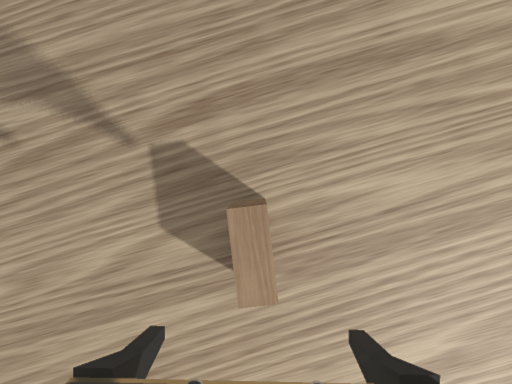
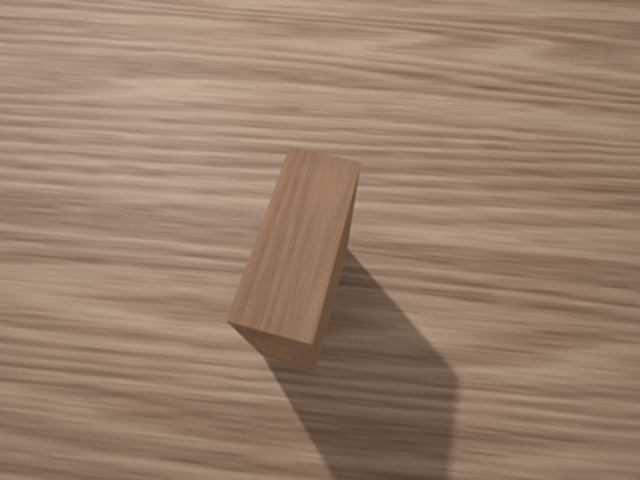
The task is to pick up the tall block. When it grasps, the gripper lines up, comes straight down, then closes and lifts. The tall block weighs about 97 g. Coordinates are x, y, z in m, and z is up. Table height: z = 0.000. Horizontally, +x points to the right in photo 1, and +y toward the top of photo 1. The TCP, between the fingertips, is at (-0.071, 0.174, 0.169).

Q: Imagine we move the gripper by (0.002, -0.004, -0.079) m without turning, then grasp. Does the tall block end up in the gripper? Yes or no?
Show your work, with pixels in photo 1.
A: Open fingertips: (198, 289) and (323, 292)
Their height above the table: 0.090 m
Way in: clear.
Between the pads: nothing. They close 0.006 m short of it.
Answer: No
